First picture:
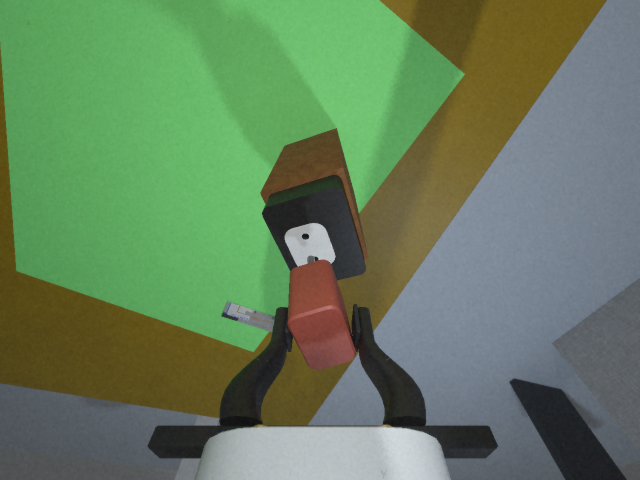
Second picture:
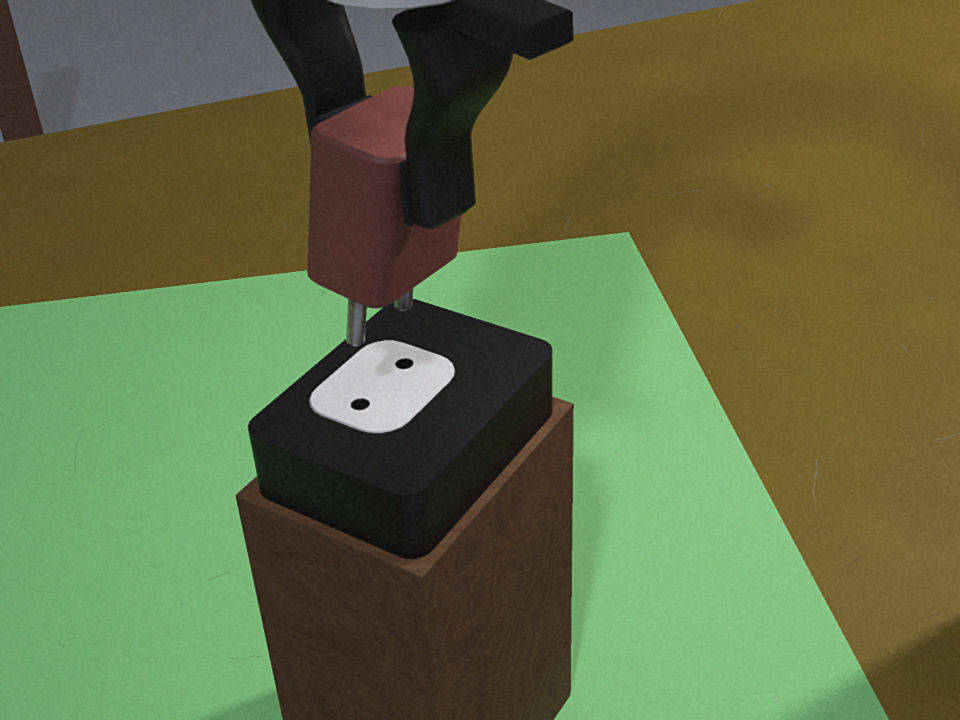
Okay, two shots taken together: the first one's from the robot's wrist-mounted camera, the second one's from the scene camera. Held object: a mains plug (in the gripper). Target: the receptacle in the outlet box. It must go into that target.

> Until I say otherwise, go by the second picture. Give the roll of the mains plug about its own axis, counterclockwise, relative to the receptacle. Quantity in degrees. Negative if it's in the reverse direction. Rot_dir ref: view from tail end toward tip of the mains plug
-1
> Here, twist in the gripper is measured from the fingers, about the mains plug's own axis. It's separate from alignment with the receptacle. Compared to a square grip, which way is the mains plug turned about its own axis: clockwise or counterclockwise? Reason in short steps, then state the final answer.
Across its tip, its midline runs from [372, 320] to [386, 327]
Square in the fingers, that would run from [374, 319] to [385, 328]
So it's rolled about 17° counterclockwise
Final answer: counterclockwise
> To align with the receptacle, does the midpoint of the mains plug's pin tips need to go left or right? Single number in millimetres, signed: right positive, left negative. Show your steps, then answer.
Tip at [379, 323], receptacle at [382, 383]
Gap along the axis ≈ 21.0 mm
Pushed straight in, it lands at [387, 394]
Its miss has a component of 3.2 px right
Scale that way ≈ 4.04 px/mm
Offset = 3.2 / 4.04 = 0.8 mm
Final answer: -0.8
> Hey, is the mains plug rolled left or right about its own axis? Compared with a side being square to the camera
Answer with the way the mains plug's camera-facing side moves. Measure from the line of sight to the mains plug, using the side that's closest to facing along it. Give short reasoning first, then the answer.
Across its tip, its midline runs from [372, 320] to [386, 327]
Square to the camera, that would run from [370, 323] to [388, 324]
So it's rolled about 34° left
Final answer: left
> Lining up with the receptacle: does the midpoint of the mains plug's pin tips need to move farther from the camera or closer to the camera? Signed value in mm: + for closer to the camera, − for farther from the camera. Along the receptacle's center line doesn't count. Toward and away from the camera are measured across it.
-4.5
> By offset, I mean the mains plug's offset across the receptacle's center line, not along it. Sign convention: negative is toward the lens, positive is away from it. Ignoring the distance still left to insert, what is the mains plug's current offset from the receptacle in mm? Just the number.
-4.5
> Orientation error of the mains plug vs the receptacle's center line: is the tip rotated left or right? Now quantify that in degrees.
8 degrees left
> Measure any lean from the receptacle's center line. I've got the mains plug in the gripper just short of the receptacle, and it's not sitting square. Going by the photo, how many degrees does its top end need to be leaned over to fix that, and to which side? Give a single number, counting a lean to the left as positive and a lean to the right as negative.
8°
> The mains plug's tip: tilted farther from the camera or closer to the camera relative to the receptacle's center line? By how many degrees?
1 degree farther
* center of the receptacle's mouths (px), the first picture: [310, 248]
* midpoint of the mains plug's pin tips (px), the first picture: [315, 271]
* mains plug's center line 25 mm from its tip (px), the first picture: [318, 298]
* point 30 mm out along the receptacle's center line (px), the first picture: [307, 279]
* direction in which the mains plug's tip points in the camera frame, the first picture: [-0.08, -0.47, 0.88]
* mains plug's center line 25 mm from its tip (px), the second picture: [386, 232]
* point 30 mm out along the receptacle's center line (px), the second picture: [371, 282]
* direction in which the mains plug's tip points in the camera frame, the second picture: [-0.11, 0.80, 0.59]
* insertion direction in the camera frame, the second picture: [0.04, 0.81, 0.59]
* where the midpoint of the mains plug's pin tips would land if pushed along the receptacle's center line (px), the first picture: [316, 250]
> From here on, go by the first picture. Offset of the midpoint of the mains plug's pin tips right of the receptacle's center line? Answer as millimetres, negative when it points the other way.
4.3
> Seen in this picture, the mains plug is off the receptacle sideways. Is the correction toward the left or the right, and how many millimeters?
Toward the left, 4.3 mm
